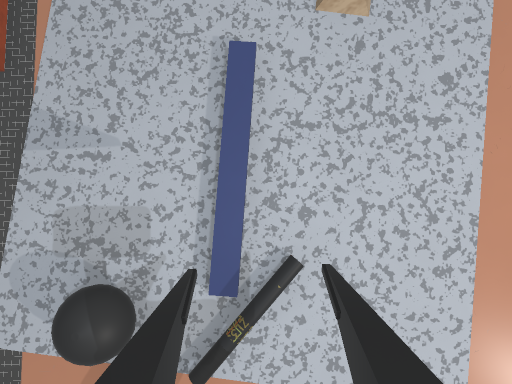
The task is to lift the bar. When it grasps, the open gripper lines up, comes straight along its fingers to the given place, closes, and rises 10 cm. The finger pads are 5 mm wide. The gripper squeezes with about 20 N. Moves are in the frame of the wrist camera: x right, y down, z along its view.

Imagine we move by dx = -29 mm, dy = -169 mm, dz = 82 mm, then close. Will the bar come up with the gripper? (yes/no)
no
